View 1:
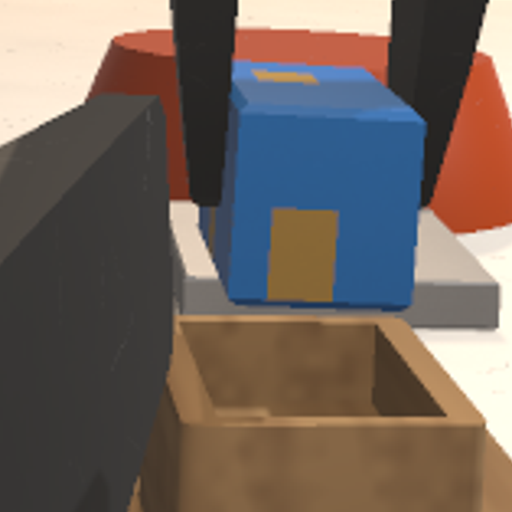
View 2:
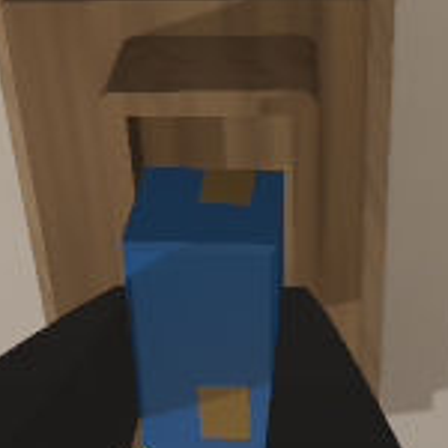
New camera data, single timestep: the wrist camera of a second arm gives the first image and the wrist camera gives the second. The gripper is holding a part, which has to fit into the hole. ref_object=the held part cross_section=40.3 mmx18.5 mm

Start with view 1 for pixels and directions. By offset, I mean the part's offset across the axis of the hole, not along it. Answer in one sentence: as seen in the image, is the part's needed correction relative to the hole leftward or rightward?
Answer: Its needed correction is rightward.
